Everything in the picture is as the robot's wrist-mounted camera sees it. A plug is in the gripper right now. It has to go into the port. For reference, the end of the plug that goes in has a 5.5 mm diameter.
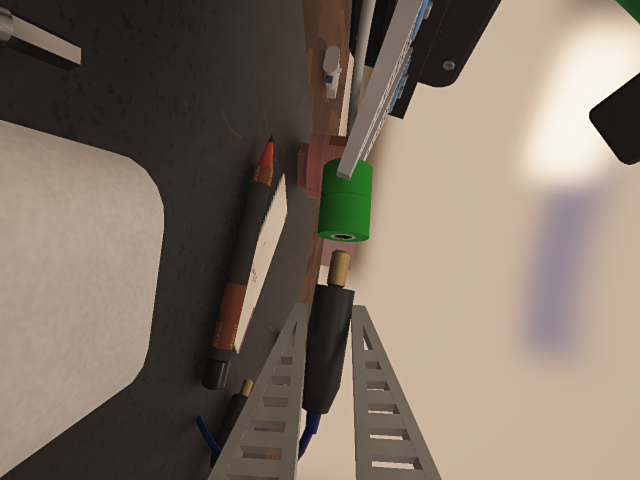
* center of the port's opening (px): (343, 236)
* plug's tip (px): (341, 251)
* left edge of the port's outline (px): (333, 236)
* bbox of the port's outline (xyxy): [334, 234, 352, 238]
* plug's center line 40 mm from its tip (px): (317, 390)
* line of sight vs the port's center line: 78 degrees
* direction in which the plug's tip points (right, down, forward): [0.18, -0.97, 0.18]
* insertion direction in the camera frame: [0.09, -0.97, 0.20]
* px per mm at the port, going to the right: 3.1
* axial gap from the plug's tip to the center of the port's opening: 5.9 mm
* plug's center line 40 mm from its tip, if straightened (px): (331, 394)
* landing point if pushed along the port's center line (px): (342, 231)

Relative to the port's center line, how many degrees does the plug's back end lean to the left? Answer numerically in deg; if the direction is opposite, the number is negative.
5

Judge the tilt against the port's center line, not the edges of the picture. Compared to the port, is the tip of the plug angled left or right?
Right.

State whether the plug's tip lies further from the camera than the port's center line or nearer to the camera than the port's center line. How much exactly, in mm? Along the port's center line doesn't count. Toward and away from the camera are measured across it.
nearer, 7.1 mm

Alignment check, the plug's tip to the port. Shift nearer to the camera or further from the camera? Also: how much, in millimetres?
further, 7.1 mm

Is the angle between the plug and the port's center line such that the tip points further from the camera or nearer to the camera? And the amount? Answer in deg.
nearer, 1 degree
